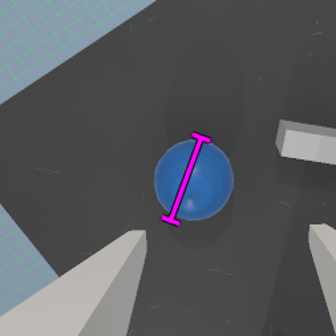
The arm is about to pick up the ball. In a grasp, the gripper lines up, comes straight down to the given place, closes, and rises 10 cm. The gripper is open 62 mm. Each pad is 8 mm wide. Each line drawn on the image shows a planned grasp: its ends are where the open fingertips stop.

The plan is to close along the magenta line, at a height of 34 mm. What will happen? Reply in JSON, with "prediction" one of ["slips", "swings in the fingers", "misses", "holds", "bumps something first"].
{"prediction": "holds"}
